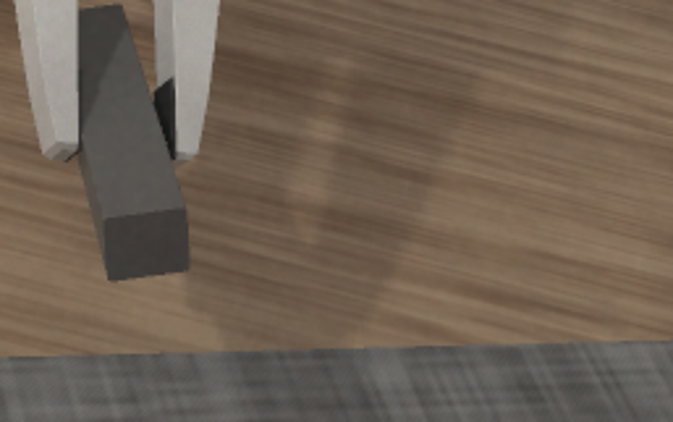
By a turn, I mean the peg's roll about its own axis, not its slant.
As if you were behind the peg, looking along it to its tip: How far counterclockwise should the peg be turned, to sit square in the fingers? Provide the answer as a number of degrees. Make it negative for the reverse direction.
17
